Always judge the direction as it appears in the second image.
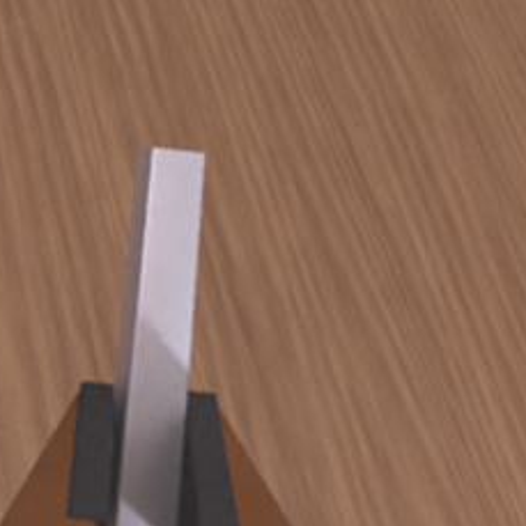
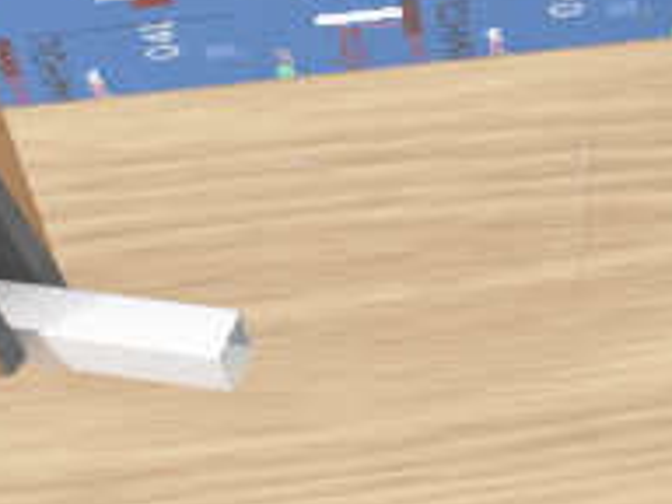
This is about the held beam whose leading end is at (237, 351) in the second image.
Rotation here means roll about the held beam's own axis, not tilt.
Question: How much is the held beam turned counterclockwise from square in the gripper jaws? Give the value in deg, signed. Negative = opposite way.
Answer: 12
